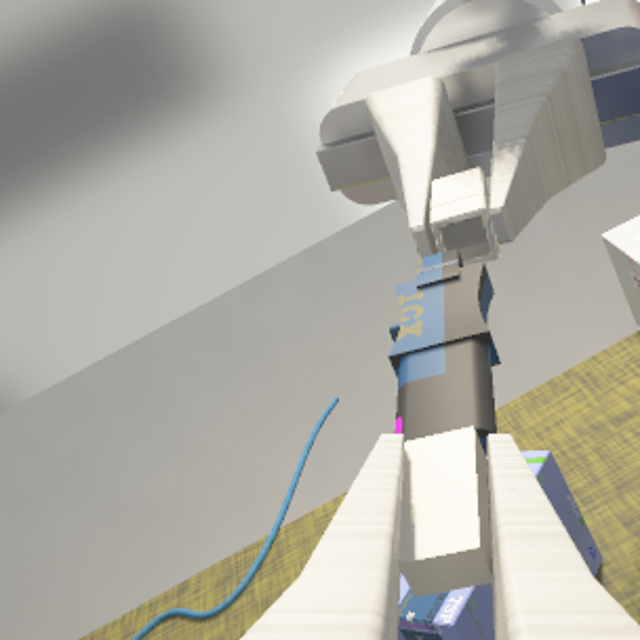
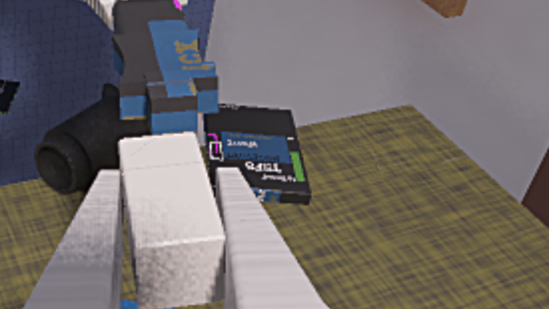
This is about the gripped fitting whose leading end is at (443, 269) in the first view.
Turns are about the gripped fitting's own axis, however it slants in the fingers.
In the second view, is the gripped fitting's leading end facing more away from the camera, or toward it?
toward
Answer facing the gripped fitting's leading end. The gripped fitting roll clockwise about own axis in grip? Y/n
yes
